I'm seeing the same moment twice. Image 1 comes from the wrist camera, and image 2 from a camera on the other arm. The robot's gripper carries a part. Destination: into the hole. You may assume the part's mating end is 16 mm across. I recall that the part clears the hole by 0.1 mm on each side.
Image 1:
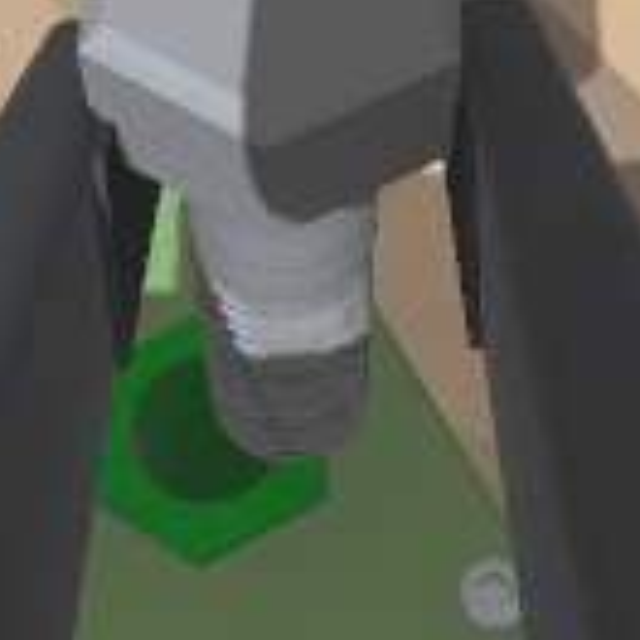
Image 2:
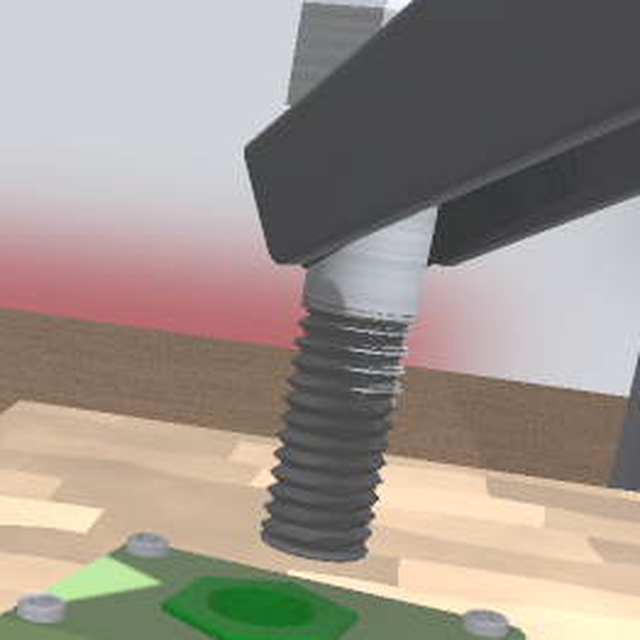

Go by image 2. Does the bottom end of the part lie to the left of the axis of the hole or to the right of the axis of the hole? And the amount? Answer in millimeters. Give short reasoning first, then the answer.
Tip at (312, 546), hole at (261, 606)
Gap along the axis ≈ 7.7 mm
Pushed straight in, it lands at (304, 597)
Its miss has a component of 41.7 px right
Scale that way ≈ 7.02 px/mm
Offset = 41.7 / 7.02 = 5.9 mm
Answer: 5.9 mm right

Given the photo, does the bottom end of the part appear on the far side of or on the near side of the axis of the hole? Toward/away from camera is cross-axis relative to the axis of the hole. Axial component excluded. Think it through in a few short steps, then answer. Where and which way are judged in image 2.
Image 2: tip at (312, 546), hole at (261, 606)
Image 1: tip at (288, 390), hole at (208, 426)
Let g be the gap along the axis, d the offset away from image 2's camera, and s the offset to the right in image 2
s ≈ 5.9 mm
In image 2 it looks 9.4 mm out along the axis: 0.95 g + 0.32 d = 9.4
In image 1 it looks 8.5 mm across the axis (right is positive): 0.88 d + 0.47 s = 8.5
Solving: g = 7.7 mm, d = 6.5 mm
Answer: Far side

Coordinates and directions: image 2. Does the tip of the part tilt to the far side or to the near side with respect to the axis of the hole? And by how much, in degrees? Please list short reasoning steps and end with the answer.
Tip at (312, 546)
30 mm back along its center line: (353, 333)
If it were straight, that would be at (345, 333)
The difference has a component of 1.3 px to the far side
At about 1.15 px/mm, that's 1.3 / 1.15 = 1.1 mm
Its rear end leans asin(1.1 / 30) = 2° that way, so its tip points to the near side
Answer: 2° to the near side
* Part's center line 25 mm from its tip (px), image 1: (284, 271)
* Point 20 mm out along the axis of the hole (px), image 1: (186, 340)
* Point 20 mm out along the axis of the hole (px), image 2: (280, 467)
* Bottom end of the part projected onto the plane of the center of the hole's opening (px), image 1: (294, 421)
